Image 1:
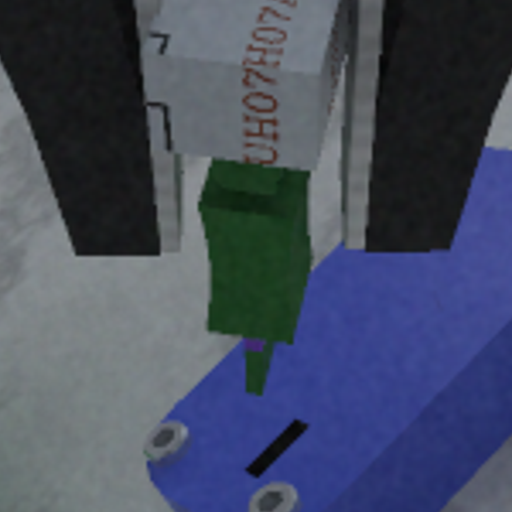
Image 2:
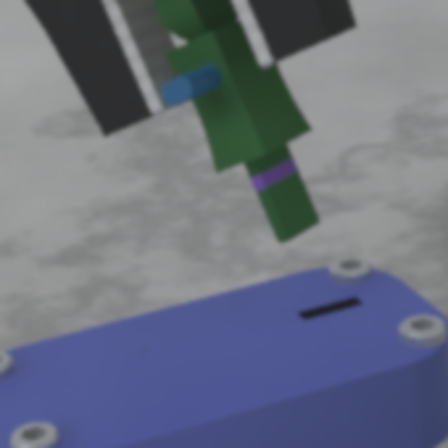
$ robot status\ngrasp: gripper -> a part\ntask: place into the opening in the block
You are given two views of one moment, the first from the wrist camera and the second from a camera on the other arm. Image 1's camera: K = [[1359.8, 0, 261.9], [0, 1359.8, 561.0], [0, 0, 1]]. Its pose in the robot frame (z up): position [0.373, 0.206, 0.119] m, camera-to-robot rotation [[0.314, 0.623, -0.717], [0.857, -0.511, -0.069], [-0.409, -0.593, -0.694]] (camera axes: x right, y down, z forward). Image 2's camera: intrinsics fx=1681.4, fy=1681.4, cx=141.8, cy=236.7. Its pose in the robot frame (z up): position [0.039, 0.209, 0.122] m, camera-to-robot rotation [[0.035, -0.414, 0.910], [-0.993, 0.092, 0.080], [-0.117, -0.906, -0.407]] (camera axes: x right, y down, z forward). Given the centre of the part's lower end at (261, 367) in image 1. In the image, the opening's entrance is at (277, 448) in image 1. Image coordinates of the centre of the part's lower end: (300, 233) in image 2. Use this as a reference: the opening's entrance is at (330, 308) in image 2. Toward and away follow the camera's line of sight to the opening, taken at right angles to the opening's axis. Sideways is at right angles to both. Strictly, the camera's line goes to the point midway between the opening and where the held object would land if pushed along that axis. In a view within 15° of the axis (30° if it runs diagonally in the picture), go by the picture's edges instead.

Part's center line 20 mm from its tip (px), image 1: (259, 241)
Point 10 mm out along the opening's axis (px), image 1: (242, 391)
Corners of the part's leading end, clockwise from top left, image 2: (279, 244), (310, 226), (320, 222), (289, 240)
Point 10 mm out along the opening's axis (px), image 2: (325, 243)
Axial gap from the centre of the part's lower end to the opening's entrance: 11.7 mm
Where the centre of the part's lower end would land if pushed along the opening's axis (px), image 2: (306, 309)
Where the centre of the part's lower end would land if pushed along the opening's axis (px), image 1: (302, 435)
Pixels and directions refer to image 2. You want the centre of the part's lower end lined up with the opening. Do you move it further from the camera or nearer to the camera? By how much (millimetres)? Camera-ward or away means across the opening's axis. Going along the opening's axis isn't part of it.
0.3 mm nearer
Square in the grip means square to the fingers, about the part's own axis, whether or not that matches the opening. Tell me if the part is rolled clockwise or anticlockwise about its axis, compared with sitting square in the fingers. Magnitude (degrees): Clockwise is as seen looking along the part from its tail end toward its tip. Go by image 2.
12° clockwise
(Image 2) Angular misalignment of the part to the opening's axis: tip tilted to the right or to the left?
Right
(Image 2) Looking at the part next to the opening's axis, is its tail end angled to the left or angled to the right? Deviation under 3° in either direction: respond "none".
Left
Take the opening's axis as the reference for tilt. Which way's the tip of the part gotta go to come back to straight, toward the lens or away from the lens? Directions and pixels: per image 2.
Away
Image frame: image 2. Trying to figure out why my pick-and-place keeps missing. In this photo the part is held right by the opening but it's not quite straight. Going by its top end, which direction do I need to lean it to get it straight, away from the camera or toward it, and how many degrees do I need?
Toward the camera, 18°
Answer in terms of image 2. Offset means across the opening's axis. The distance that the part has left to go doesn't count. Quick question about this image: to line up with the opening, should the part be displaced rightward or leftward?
It should be displaced rightward.
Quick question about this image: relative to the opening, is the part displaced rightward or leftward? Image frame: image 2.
It's displaced leftward.
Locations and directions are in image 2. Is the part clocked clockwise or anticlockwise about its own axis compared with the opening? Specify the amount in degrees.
35° anticlockwise
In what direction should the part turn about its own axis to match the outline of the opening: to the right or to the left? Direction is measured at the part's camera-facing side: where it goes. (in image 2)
Left
